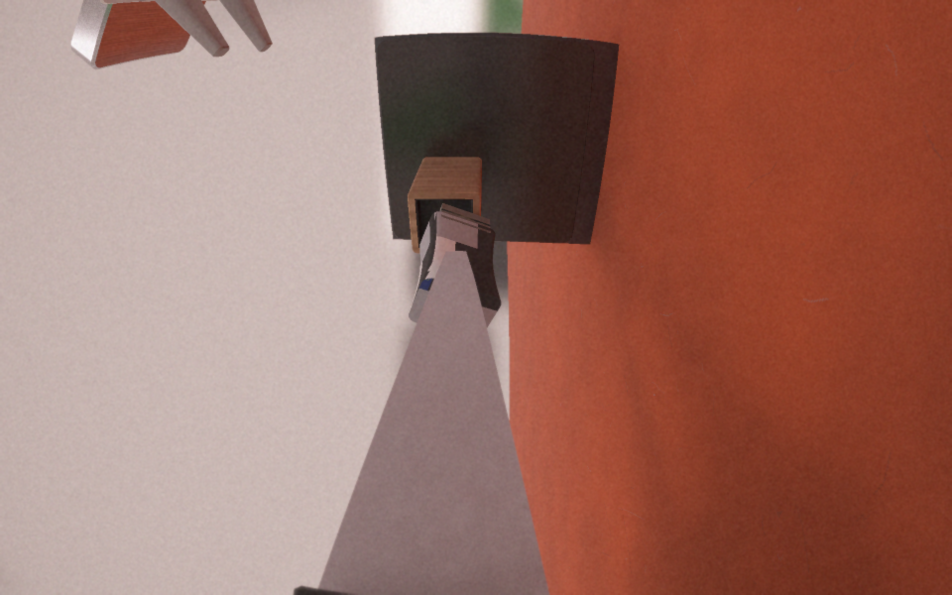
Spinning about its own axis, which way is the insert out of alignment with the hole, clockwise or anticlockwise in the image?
It's out clockwise.
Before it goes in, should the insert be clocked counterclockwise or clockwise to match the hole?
counterclockwise
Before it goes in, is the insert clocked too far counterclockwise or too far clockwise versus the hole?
clockwise
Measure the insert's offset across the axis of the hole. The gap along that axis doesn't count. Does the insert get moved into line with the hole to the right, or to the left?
left
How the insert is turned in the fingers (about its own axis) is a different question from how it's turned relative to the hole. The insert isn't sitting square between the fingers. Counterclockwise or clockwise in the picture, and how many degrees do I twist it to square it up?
Counterclockwise, 22°
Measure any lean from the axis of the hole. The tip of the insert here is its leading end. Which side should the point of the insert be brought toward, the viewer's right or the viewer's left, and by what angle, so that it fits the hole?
The viewer's right, 3°
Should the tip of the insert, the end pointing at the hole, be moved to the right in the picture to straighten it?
Yes
